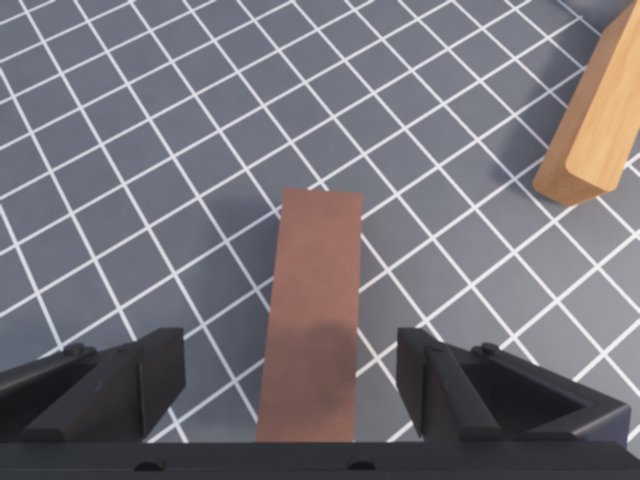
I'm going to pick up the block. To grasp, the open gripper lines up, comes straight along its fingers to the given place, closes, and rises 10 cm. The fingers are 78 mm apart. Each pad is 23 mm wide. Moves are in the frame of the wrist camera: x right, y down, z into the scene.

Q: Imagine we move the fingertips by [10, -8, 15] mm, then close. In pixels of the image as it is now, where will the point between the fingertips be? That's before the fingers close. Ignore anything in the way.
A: [318, 323]

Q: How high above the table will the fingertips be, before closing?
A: 30 mm

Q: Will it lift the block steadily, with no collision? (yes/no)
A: yes
